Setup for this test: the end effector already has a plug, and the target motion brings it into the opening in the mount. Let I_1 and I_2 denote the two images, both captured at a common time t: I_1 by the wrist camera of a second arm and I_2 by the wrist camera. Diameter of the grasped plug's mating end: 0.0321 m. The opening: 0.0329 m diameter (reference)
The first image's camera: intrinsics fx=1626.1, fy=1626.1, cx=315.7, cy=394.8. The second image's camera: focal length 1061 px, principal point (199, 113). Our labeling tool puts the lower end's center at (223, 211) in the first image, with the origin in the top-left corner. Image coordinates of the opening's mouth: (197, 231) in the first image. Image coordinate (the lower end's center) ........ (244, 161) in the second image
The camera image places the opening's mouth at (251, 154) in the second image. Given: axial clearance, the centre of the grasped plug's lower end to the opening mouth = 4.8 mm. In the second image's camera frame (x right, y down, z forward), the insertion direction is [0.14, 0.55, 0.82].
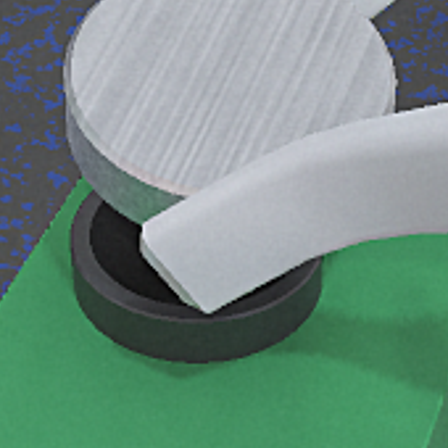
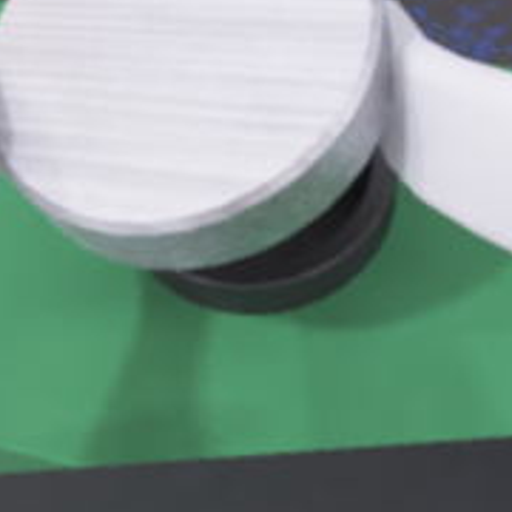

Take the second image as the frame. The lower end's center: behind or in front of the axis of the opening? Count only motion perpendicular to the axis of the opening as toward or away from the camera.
In front

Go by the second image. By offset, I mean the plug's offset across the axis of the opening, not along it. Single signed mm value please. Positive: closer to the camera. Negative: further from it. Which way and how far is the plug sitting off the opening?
3.8

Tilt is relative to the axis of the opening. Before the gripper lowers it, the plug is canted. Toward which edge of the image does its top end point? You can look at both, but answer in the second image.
Left

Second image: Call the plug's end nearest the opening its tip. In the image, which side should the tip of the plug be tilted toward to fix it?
Left

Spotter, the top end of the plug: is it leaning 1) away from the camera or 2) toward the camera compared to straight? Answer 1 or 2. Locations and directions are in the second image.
2

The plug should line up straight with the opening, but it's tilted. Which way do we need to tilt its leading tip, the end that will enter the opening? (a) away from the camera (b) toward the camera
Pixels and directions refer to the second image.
b

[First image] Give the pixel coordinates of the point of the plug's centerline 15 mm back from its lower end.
(227, 143)

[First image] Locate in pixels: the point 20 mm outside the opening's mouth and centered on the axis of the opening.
(195, 126)

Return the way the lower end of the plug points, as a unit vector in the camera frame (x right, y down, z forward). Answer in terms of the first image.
[-0.09, 0.55, 0.83]

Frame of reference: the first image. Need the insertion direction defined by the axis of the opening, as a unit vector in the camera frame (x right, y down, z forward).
[-0.04, 0.68, 0.73]

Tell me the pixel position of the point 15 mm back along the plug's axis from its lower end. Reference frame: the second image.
(210, 103)

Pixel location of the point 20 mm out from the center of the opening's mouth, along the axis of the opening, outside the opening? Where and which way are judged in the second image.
(234, 67)

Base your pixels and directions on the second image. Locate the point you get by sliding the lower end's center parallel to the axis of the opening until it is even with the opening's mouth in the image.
(248, 179)

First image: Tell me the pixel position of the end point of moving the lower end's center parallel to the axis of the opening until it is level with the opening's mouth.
(223, 235)

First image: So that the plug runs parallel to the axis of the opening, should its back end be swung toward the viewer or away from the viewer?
Away

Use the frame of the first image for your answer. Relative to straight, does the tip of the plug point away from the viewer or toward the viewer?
away

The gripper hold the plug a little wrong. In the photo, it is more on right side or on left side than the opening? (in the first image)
Right side

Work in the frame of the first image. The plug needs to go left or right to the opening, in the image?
Left
